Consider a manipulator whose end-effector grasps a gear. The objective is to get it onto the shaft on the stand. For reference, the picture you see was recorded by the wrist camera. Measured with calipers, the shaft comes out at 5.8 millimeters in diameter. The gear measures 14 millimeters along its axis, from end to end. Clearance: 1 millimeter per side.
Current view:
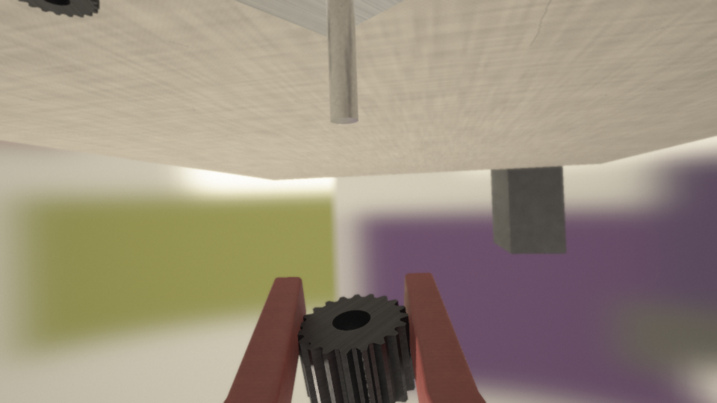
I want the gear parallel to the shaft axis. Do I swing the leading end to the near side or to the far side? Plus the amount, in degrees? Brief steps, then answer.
Leading end at (351, 319)
10 mm back along its center line: (358, 364)
If it were straight, that would be at (353, 370)
The difference has a component of 4.4 px to the far side
At about 2.15 px/mm, that's 4.4 / 2.15 = 2.0 mm
Its rear end leans asin(2.0 / 10) = 12° that way, so its leading end points to the near side
=> far side, 12 degrees
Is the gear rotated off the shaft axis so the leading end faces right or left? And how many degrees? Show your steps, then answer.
Leading end at (351, 319)
10 mm back along its center line: (358, 364)
If it were straight, that would be at (353, 370)
The difference has a component of 6.1 px right
At about 4.99 px/mm, that's 6.1 / 4.99 = 1.2 mm
Its rear end leans asin(1.2 / 10) = 7° that way, so its leading end points left
=> left, 7 degrees
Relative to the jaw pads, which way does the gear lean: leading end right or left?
left
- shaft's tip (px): (344, 120)
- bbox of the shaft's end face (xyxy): [330, 117, 358, 124]
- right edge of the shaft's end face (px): (358, 120)
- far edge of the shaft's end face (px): (344, 124)
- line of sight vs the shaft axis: 77 degrees
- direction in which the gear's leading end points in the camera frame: [-0.15, -0.97, -0.19]
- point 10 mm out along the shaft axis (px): (346, 170)
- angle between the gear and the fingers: 74 degrees
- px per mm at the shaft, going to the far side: 1.1
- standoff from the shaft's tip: 39.8 mm
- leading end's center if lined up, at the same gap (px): (351, 318)
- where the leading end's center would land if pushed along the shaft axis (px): (344, 119)
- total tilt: 14 degrees
